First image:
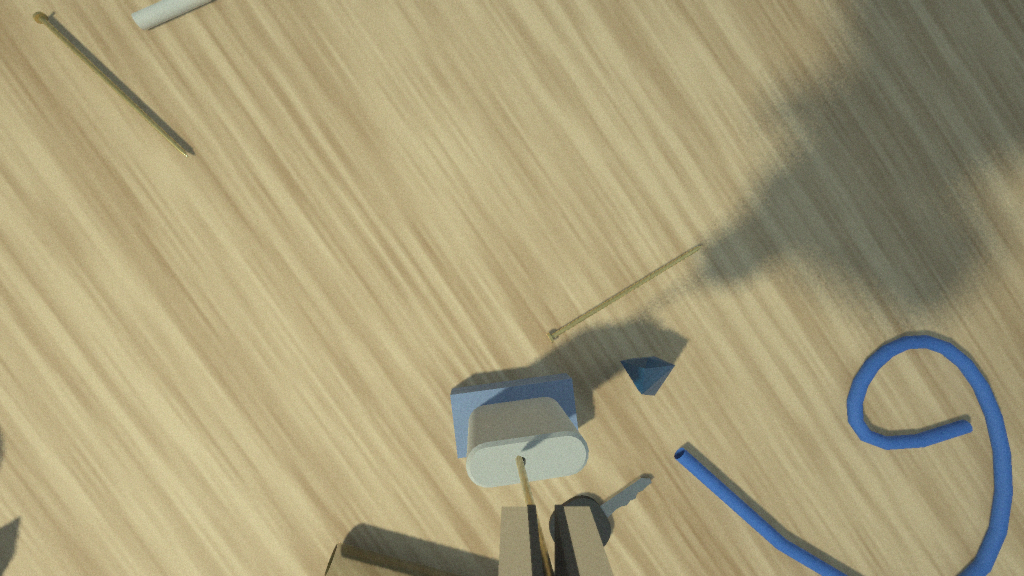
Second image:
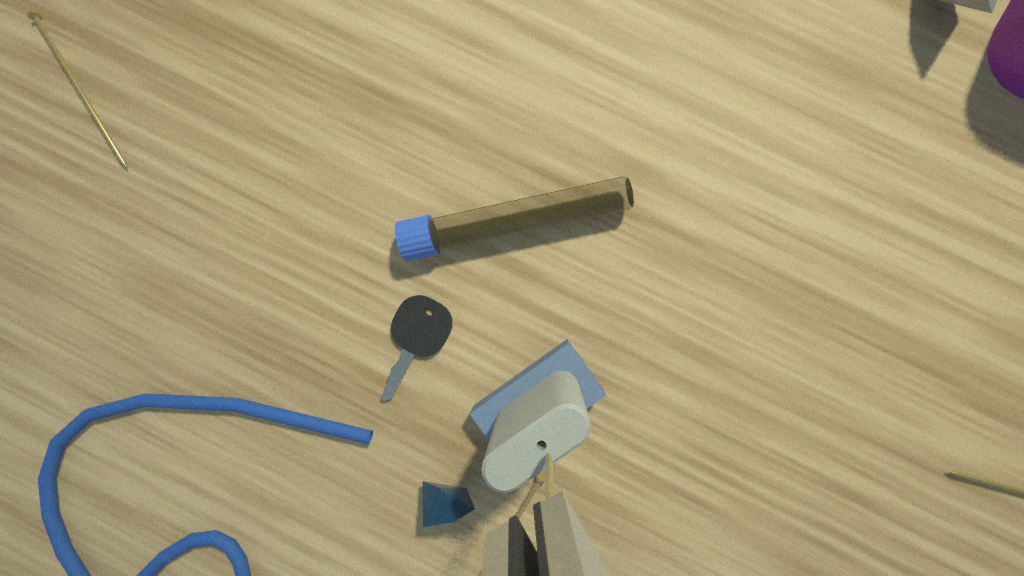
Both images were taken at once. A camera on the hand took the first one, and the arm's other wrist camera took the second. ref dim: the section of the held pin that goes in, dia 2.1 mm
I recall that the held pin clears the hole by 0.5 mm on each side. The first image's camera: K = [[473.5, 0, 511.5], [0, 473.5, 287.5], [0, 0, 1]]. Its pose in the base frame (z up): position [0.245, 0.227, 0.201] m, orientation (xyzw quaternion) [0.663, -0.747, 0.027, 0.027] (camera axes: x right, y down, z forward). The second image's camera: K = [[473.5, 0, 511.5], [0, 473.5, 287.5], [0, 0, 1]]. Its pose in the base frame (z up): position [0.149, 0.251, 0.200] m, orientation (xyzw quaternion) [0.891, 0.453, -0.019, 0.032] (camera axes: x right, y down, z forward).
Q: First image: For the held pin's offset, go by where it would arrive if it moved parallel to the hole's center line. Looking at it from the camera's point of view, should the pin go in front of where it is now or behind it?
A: behind

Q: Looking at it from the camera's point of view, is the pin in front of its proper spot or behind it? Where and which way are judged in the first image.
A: front

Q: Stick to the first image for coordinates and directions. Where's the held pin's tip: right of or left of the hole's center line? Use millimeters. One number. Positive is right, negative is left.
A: -0.5
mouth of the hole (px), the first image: x=521, y=461
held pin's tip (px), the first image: x=518, y=455
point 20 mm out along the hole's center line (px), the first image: x=528, y=489
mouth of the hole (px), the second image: x=541, y=445
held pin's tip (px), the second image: x=548, y=452
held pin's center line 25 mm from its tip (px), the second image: x=550, y=492
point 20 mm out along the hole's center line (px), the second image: x=541, y=474
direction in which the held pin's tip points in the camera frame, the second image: [0.06, -0.04, 1.00]
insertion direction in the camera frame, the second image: [0.06, -0.04, 1.00]
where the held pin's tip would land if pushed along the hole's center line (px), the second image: x=548, y=450
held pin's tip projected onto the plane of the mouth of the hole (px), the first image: x=517, y=453
